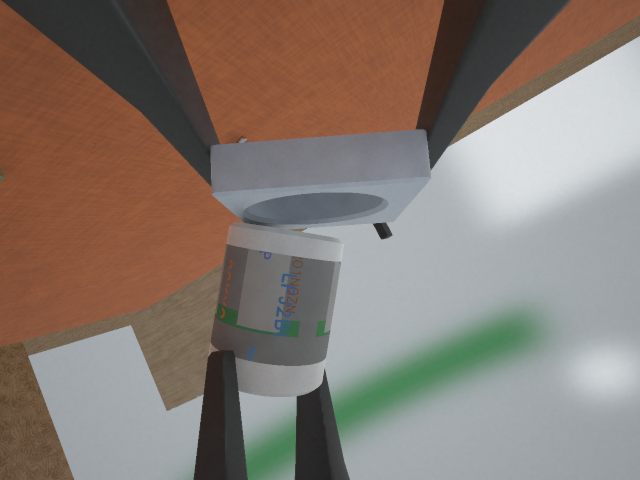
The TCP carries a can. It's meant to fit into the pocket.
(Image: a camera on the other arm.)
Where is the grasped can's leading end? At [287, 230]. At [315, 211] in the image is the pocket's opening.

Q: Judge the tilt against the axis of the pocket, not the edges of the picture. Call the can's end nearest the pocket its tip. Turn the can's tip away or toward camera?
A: away

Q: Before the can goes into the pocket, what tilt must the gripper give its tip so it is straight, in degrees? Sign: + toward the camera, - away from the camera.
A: -8°

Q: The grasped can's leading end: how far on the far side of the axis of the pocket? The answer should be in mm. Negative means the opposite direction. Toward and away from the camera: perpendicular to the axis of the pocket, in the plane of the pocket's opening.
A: 9
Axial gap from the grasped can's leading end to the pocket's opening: 7 mm
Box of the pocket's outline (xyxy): [247, 193, 383, 223]
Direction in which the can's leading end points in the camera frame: [0.16, -0.99, 0.01]
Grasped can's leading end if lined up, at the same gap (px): [316, 225]
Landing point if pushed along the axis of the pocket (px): [287, 216]
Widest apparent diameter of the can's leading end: 106 px
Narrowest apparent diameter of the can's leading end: 2 px
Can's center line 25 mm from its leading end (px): [279, 284]
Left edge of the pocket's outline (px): [248, 215]

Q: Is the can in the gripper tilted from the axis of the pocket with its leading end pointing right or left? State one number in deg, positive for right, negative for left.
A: 13

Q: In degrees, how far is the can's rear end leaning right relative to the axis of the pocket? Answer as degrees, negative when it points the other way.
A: -13
